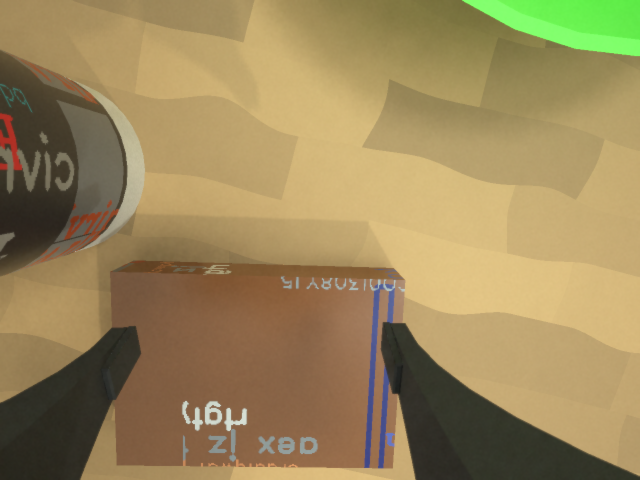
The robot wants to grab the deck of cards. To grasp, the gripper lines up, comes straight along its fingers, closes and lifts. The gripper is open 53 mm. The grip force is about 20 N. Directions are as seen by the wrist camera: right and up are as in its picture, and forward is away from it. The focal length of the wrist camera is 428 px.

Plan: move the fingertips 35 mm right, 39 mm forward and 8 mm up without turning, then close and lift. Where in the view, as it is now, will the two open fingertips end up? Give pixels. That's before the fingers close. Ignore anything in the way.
[307, 283] and [476, 281]

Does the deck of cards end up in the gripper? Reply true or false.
false

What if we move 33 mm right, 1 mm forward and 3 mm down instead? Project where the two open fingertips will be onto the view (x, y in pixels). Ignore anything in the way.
[288, 353] and [526, 349]

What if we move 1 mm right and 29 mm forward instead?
[186, 315] and [371, 312]

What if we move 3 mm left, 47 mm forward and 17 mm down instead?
[192, 359] and [353, 356]
